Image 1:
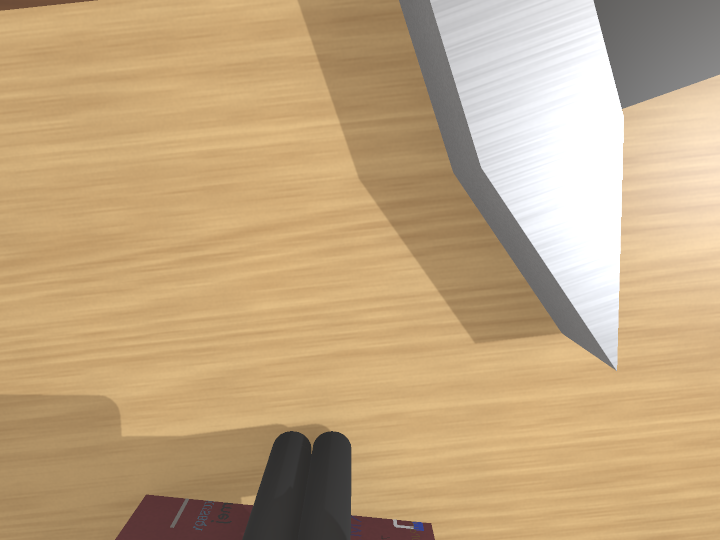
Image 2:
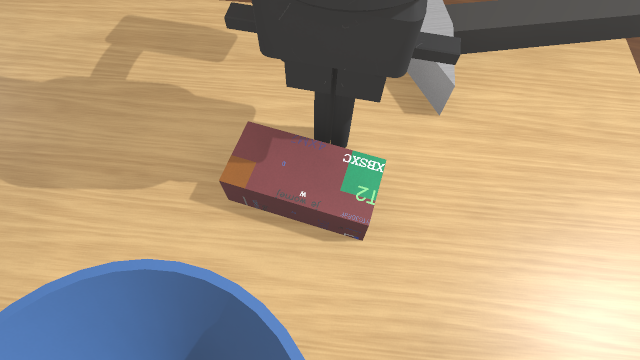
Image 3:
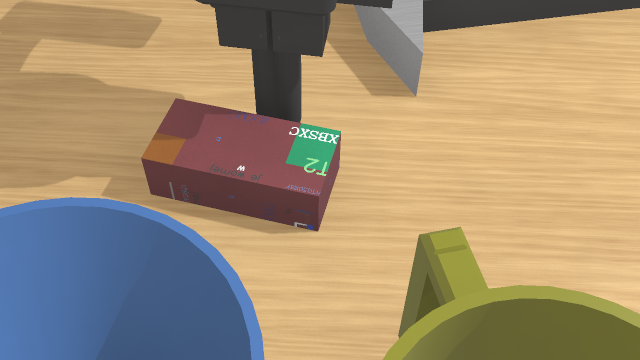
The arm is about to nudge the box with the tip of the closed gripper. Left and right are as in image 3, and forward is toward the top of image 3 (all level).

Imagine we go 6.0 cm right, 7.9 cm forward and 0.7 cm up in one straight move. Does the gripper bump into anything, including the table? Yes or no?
Yes
